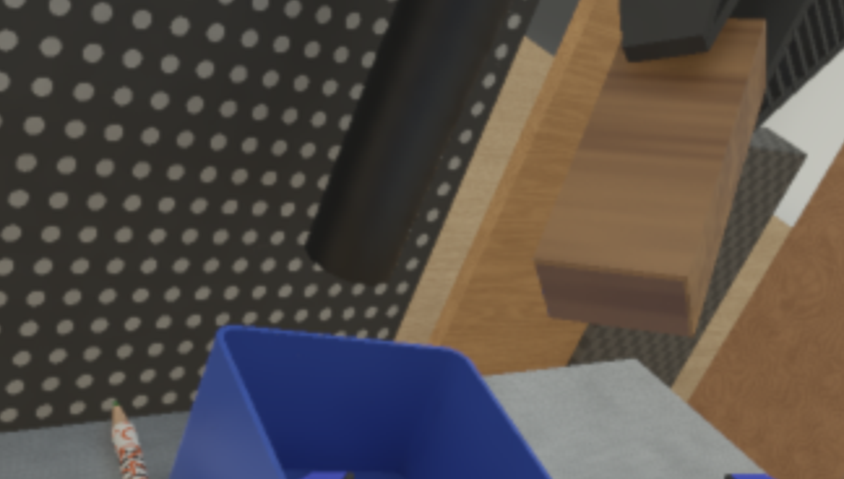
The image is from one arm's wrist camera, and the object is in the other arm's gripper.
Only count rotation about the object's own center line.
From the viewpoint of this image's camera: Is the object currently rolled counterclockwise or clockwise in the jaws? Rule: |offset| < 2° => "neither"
clockwise
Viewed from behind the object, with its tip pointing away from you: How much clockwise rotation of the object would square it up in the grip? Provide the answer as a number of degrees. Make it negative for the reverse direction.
12
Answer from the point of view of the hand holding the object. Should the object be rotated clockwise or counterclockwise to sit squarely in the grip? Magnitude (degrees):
clockwise, 12°
